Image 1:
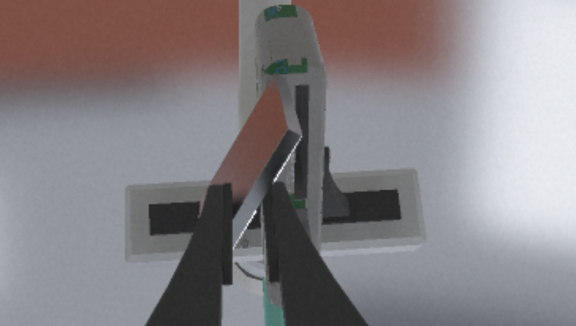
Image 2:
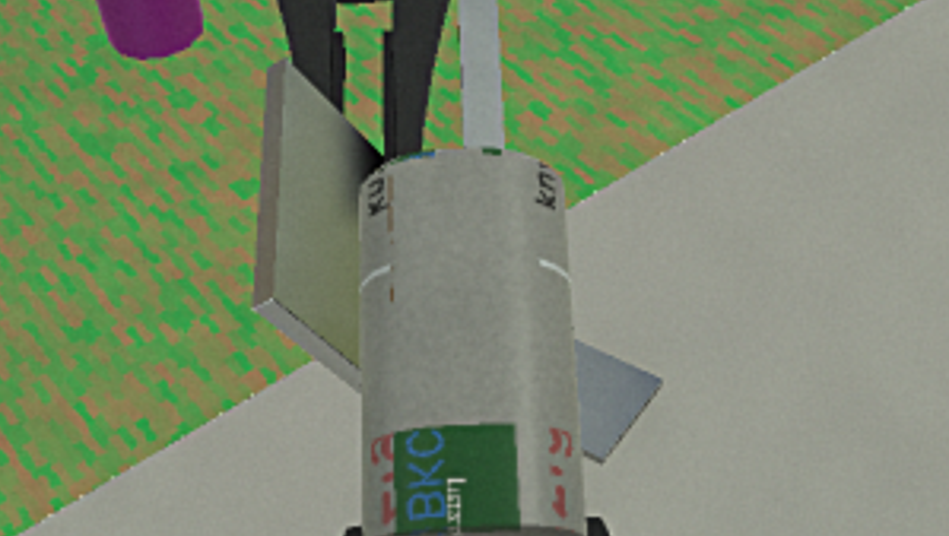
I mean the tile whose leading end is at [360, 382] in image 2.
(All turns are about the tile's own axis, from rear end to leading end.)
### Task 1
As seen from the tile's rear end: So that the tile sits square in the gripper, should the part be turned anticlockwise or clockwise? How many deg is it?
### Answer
31.9 degrees anticlockwise
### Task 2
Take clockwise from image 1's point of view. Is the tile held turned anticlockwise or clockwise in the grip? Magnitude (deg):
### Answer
31.9 degrees clockwise
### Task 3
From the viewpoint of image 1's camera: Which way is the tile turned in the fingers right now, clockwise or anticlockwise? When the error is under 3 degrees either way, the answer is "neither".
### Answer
Clockwise
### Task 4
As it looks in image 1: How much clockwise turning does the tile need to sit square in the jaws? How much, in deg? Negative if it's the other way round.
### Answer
-31.9
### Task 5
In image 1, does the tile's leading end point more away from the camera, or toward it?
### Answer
Away
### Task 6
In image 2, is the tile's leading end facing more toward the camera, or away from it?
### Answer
Toward
